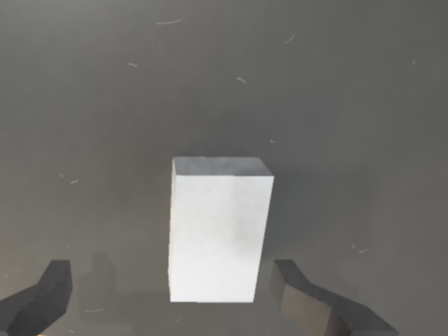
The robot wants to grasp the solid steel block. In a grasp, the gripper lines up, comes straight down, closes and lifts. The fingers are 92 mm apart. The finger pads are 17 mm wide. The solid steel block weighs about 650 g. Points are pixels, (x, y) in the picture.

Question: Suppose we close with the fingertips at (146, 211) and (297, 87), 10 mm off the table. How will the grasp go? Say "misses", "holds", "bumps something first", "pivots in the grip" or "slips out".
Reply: slips out
